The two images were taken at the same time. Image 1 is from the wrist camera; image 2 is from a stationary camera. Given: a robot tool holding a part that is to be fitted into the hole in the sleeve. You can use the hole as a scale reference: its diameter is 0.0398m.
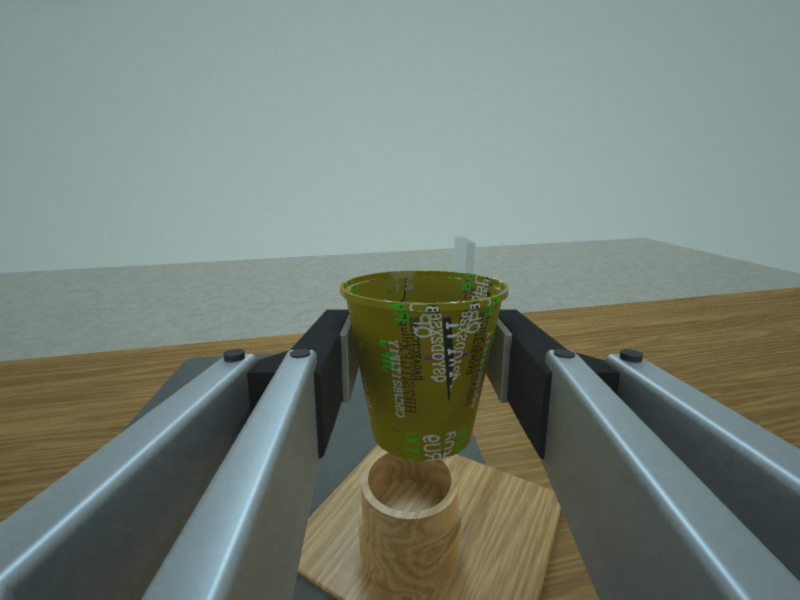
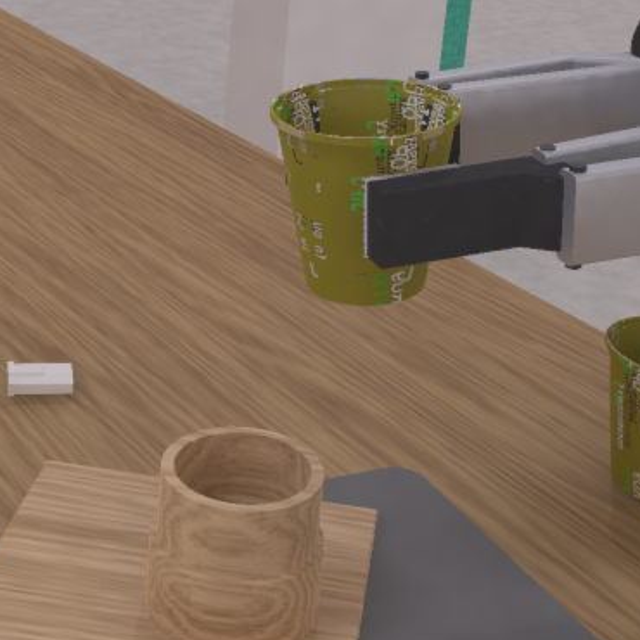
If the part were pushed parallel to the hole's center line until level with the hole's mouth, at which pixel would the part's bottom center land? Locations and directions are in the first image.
(419, 543)
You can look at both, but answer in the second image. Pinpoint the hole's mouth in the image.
(242, 467)
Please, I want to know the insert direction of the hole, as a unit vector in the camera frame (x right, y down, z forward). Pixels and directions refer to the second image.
[-0.08, 0.95, 0.29]
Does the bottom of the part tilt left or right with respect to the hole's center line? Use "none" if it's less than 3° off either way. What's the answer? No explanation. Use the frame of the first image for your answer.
none
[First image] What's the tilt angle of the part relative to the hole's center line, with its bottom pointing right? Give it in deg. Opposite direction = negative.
0
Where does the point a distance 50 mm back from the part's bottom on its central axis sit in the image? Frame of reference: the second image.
(365, 114)
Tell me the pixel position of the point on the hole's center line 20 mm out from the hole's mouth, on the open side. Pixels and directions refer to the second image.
(248, 404)
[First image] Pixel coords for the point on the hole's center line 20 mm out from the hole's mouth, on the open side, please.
(409, 442)
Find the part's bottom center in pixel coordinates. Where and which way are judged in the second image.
(365, 279)
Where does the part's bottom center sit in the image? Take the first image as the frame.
(421, 430)
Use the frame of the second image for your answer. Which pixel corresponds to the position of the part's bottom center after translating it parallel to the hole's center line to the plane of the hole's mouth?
(347, 446)
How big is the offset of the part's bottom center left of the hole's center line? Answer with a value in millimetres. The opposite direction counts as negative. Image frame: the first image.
-5
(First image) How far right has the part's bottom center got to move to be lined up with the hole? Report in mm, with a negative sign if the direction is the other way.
-5
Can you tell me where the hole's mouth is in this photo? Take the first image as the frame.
(409, 477)
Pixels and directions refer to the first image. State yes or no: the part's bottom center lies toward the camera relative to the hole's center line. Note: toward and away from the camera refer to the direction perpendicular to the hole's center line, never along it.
Yes
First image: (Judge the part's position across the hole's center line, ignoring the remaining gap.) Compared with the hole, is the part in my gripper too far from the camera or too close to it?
It's too close to the camera.
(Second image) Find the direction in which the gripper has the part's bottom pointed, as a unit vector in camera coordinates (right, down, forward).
[0.02, 0.95, 0.32]
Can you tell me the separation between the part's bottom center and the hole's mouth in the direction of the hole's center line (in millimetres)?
54 mm
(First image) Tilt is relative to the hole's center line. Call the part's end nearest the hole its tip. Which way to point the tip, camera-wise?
Away from the camera.
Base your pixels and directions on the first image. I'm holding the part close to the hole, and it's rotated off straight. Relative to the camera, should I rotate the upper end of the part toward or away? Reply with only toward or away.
toward
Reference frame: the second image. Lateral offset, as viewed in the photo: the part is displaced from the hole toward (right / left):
Right
